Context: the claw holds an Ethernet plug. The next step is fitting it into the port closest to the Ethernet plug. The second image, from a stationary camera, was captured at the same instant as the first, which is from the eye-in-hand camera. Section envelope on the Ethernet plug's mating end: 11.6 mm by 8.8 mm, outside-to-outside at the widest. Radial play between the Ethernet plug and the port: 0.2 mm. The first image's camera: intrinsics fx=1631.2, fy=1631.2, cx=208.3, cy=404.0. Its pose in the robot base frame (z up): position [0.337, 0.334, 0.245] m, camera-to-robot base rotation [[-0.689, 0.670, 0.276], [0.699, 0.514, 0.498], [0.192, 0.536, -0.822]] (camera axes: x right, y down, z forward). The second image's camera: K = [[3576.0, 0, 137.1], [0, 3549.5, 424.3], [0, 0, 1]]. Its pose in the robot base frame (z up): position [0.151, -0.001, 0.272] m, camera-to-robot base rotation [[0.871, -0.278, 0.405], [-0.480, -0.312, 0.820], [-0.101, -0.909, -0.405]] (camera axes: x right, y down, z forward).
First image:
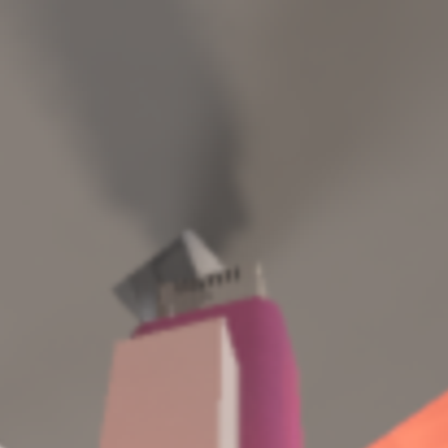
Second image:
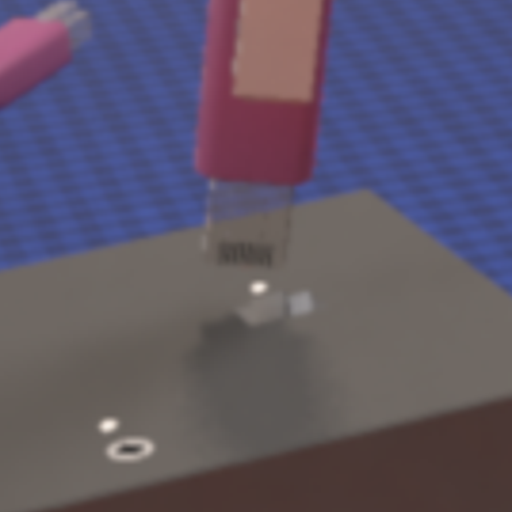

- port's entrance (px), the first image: (167, 279)
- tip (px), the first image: (215, 298)
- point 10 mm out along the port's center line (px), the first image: (182, 320)
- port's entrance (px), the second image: (280, 308)
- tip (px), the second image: (244, 256)
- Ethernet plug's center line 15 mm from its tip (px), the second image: (253, 165)
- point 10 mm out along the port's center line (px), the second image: (274, 244)
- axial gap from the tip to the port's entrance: 9 mm
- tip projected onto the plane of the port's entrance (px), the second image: (249, 312)
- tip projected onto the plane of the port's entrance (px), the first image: (200, 262)
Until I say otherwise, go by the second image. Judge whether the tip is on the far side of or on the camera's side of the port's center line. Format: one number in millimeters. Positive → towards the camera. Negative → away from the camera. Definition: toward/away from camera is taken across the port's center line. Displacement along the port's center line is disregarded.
1
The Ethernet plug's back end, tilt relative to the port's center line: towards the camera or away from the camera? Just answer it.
towards
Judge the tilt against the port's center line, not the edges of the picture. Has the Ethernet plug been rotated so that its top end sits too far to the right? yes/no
yes
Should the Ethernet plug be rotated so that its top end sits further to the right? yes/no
no
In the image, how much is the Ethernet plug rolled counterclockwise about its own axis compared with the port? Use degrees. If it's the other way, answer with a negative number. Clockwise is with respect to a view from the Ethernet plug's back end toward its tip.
-22
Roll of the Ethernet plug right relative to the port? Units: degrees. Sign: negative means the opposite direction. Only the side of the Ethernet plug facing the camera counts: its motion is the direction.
-22
